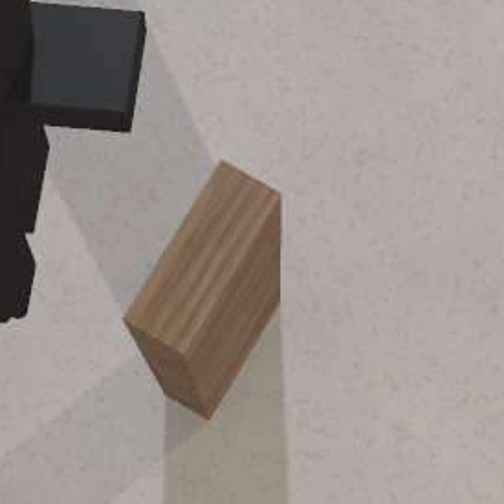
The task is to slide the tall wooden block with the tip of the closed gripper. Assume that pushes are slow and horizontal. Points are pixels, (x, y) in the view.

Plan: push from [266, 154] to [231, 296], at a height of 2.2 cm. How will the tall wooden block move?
It slides along with almost no turn.
